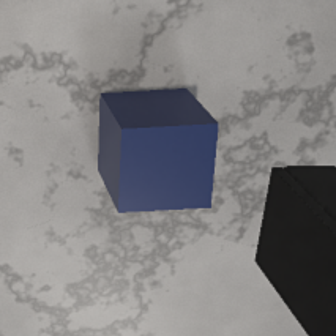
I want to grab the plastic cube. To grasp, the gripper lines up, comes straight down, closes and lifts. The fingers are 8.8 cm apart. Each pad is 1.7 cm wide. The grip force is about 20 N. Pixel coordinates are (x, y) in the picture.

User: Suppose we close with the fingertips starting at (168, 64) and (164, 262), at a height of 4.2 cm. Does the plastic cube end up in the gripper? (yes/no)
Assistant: no
